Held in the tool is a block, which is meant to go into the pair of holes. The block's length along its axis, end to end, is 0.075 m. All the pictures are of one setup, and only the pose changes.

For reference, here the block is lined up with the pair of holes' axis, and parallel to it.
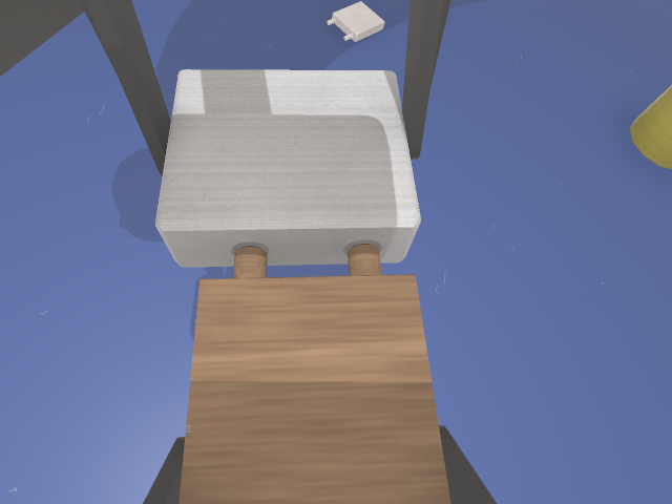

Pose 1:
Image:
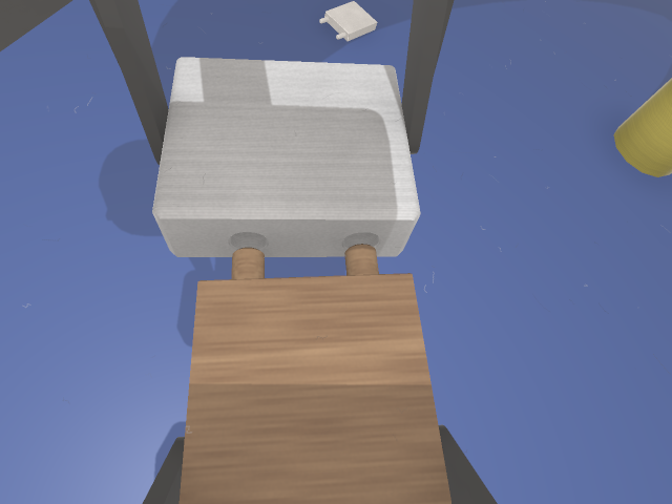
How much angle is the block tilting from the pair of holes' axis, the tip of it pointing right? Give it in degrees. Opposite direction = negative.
-0.8

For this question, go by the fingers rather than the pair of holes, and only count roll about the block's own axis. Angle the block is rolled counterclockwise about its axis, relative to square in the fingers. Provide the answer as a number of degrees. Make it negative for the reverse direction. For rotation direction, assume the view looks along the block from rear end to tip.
0.0

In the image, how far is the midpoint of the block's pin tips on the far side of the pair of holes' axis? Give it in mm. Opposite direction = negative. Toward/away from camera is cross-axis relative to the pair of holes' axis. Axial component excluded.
2.3

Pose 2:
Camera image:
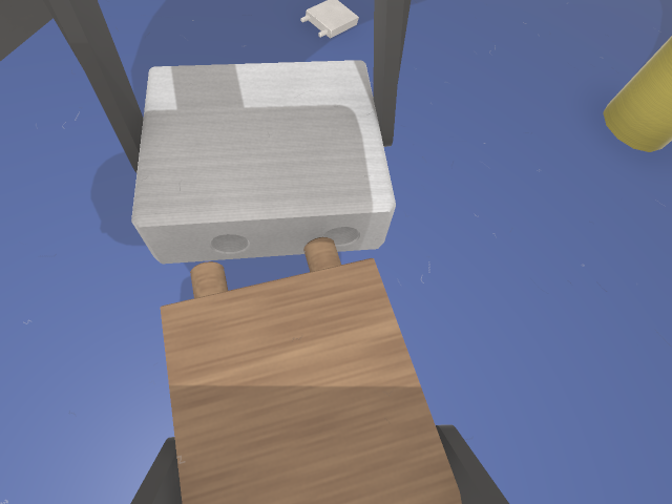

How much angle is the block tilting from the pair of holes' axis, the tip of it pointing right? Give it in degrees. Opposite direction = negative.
-9.6

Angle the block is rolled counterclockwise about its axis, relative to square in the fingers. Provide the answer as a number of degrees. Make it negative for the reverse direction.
0.0

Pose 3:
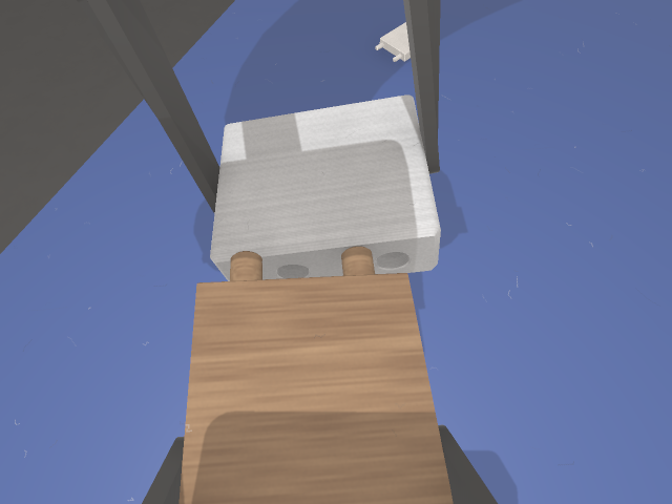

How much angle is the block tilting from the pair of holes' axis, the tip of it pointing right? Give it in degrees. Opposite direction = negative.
-2.3

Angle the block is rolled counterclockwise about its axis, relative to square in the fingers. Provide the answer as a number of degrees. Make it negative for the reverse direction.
0.0

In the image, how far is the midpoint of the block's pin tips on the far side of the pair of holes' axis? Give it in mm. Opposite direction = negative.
-11.0

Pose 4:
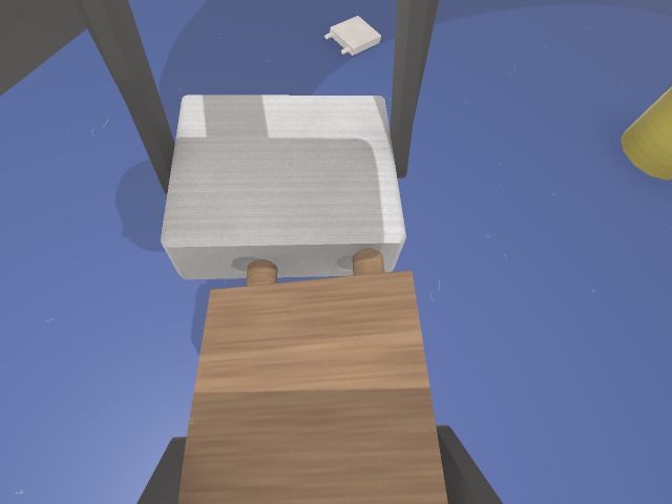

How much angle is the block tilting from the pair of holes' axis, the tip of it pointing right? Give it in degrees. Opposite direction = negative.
2.0

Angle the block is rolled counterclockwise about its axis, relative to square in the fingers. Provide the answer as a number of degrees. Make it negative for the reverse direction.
11.0

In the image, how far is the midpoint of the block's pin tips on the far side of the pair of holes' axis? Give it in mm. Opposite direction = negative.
-2.8

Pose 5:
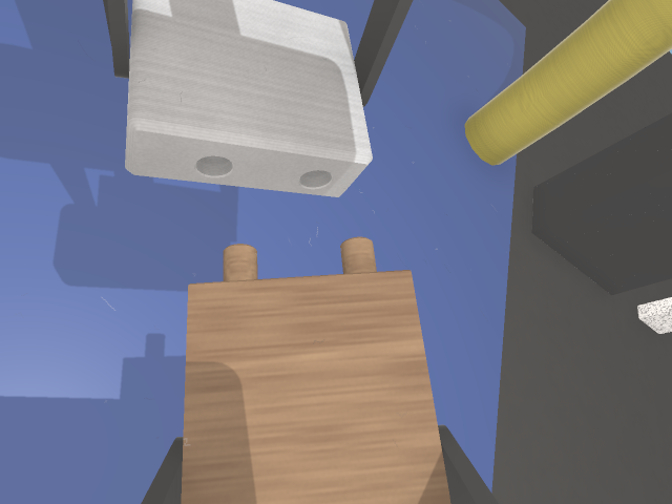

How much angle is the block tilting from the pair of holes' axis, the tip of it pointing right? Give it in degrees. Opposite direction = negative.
2.2

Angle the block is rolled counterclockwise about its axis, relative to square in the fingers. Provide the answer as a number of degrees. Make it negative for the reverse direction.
-0.2

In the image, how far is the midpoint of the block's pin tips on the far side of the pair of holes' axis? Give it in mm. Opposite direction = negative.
-3.8

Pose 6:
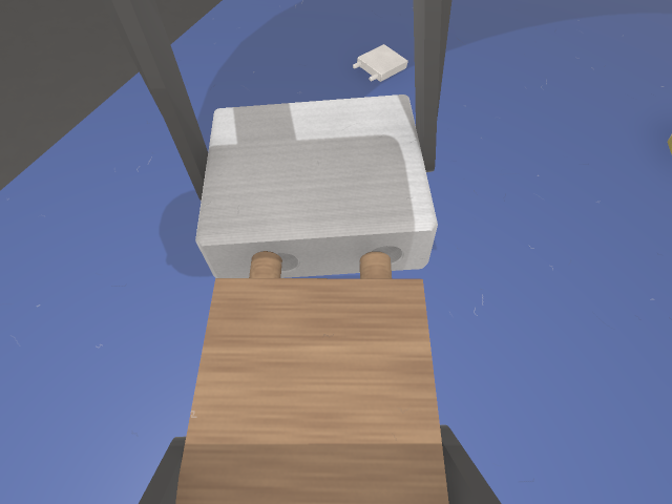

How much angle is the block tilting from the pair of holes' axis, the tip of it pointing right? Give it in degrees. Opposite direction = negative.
3.6

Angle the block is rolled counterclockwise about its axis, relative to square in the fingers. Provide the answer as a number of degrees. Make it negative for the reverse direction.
3.9

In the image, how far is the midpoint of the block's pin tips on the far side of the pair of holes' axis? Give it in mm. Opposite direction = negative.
-4.0

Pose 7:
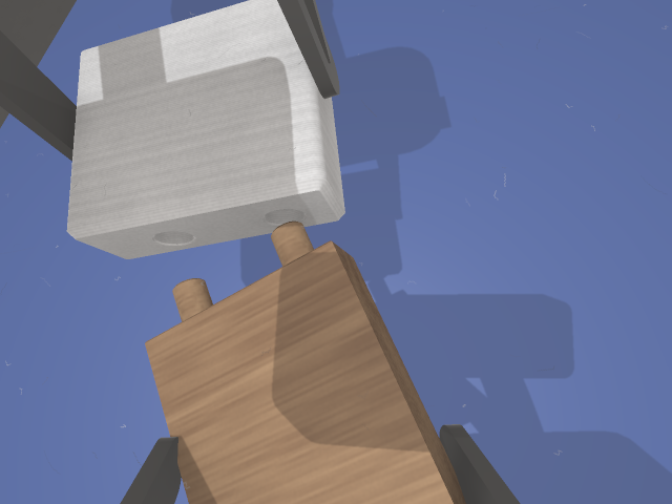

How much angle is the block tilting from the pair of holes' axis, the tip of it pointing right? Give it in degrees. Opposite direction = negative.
-16.3

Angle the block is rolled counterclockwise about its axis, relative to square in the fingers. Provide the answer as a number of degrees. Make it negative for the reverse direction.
23.8

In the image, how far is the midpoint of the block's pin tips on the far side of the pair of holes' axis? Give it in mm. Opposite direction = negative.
3.0
